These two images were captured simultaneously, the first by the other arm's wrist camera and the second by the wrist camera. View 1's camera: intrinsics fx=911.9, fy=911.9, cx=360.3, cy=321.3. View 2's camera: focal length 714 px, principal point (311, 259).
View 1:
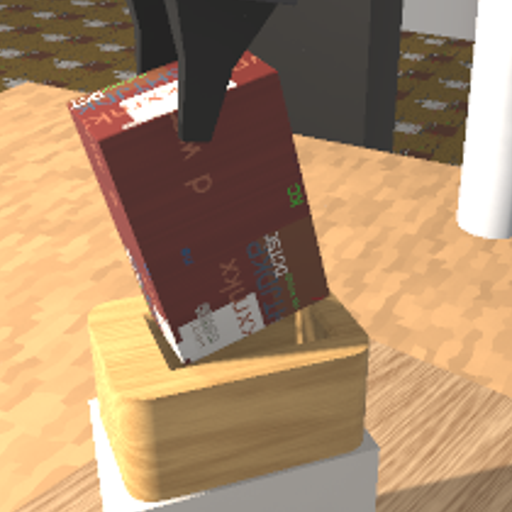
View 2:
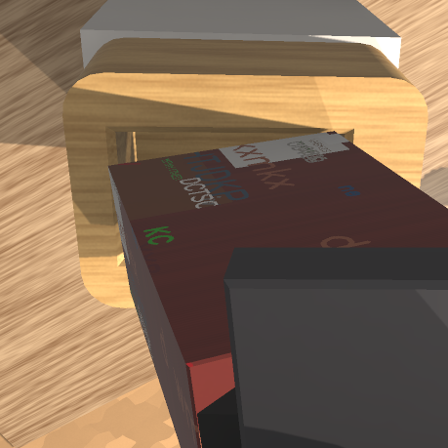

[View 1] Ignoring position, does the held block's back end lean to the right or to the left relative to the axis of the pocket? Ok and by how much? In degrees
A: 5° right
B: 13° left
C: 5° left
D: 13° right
B
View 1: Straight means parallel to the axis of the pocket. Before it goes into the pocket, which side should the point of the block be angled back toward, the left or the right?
It should be angled back toward the left.
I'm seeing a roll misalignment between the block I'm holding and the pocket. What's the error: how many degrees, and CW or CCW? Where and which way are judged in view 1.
5° CCW
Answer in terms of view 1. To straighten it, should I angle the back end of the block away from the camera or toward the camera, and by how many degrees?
Away from the camera, 6 degrees
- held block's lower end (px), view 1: (240, 307)
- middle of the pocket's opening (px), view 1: (240, 324)
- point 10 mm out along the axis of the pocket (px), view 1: (239, 300)
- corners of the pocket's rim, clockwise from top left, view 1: (149, 315), (296, 288), (332, 333), (174, 366)
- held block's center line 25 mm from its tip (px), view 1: (222, 250)
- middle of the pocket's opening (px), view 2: (232, 199)
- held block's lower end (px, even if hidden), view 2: (232, 210)
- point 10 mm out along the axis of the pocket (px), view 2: (233, 215)
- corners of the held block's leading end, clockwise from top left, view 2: (109, 166), (332, 132), (335, 247), (131, 289)
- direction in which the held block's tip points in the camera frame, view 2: [-0.36, -0.41, 0.84]
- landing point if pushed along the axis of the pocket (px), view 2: (231, 199)
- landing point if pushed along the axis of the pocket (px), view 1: (240, 324)
